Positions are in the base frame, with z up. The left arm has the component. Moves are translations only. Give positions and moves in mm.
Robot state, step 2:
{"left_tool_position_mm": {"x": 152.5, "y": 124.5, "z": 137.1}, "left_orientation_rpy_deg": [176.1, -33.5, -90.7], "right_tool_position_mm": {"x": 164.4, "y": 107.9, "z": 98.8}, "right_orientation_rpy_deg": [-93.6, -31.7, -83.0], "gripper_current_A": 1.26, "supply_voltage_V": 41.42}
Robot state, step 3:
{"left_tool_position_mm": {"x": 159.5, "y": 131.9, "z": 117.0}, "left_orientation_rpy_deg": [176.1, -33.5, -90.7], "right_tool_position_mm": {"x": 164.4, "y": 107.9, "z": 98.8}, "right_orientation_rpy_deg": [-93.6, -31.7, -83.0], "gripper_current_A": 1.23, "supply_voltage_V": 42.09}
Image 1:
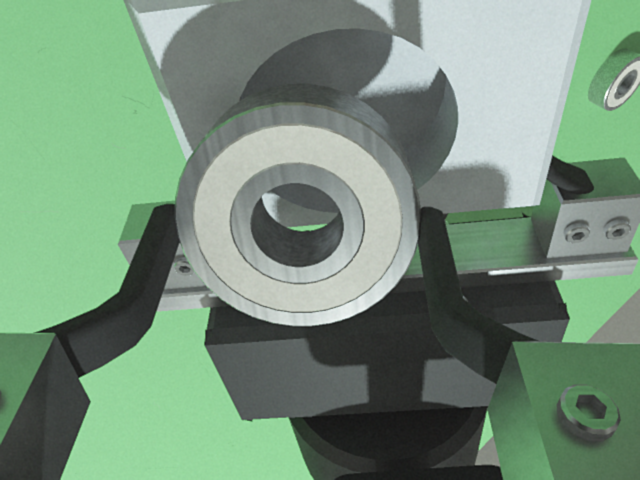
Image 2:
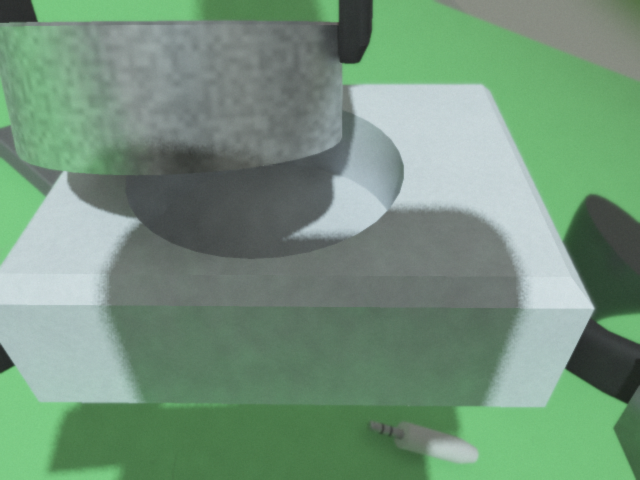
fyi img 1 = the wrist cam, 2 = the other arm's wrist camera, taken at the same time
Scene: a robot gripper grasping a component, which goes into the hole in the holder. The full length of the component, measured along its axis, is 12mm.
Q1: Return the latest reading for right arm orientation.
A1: [-93.6, -31.7, -83.0]
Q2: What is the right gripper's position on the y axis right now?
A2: 107.9 mm
